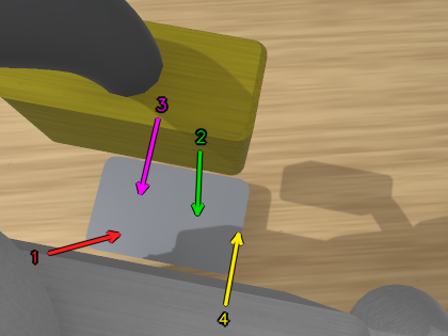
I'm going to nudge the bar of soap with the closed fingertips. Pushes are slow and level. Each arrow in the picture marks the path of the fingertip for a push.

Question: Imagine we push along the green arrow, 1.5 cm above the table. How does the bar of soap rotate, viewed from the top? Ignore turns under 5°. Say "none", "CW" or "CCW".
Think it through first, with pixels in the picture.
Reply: The push goes from (200, 152) to (197, 213).
In the picture, it goes mostly down.
The center of mass is at (171, 217).
The push's line passes right of the center of mass.
Pushing down, right of the center of mass, turns it clockwise.
Answer: CW
